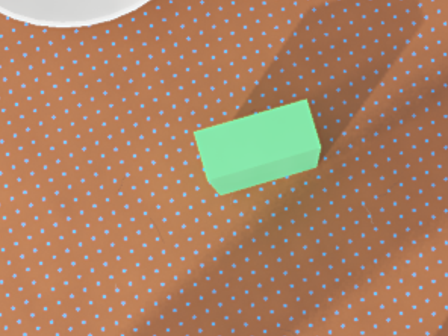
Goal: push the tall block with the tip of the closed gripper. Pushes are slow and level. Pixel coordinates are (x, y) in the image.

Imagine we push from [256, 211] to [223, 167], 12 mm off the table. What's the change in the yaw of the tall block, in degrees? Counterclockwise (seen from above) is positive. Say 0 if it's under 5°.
-38
